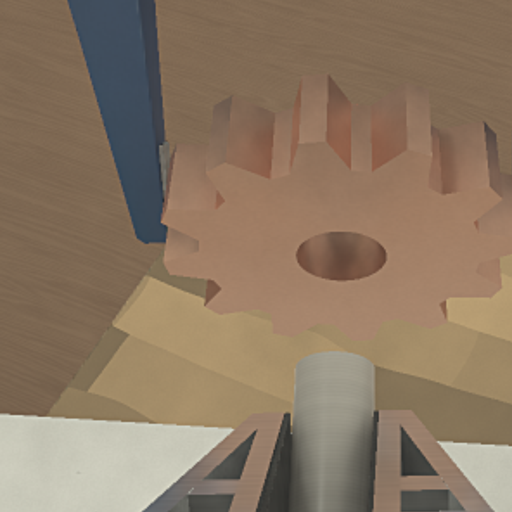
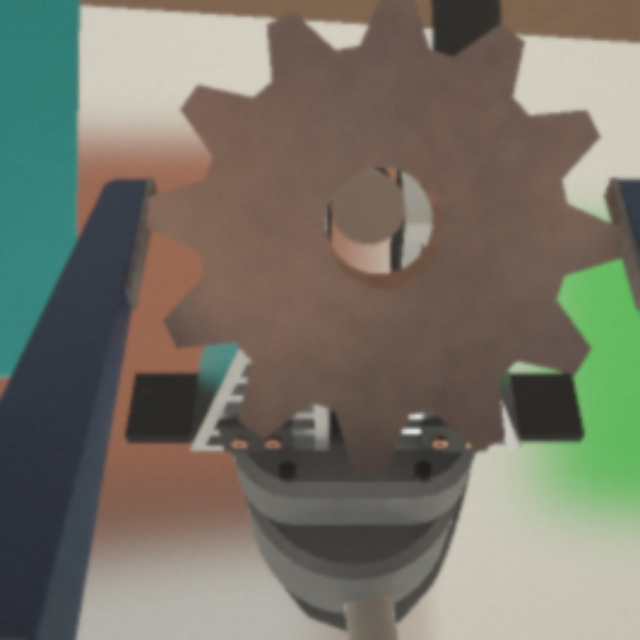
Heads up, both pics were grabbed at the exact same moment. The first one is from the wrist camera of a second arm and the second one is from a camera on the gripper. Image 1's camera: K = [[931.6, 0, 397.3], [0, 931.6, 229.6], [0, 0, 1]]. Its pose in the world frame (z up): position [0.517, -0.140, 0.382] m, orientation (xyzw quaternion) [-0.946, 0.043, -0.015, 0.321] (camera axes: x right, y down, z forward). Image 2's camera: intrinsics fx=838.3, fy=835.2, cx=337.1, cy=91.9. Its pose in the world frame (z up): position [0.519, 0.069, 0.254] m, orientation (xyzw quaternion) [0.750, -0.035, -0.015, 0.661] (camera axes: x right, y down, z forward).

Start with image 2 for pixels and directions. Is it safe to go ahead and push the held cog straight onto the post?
Yes. It's lined up and straight, so guide it straight on.

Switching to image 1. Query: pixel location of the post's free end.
(335, 369)

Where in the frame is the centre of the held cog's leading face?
(341, 257)

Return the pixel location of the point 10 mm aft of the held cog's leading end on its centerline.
(342, 208)

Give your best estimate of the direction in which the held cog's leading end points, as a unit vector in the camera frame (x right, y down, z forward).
[0.02, 0.82, -0.57]

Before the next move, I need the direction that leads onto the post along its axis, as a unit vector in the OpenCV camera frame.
[0.01, 0.83, -0.56]

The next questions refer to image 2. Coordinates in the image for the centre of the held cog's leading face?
(378, 219)

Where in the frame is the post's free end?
(368, 207)

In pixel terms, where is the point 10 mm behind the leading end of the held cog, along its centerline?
(382, 225)

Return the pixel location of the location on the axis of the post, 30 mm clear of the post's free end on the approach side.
(378, 223)

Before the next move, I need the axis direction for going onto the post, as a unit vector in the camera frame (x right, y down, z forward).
[-0.01, 0.07, 1.00]

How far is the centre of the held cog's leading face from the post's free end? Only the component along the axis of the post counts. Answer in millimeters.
20.2 mm

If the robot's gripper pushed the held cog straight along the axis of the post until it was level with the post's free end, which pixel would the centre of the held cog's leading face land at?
(371, 209)

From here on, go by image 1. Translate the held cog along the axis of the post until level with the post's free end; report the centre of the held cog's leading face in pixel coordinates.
(338, 368)

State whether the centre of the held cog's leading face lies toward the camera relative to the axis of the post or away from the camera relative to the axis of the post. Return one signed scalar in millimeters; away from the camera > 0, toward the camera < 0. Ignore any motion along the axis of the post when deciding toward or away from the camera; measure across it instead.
-0.4

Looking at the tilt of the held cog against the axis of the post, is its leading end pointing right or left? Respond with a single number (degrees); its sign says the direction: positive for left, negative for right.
0

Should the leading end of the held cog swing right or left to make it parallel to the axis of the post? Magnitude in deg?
0°
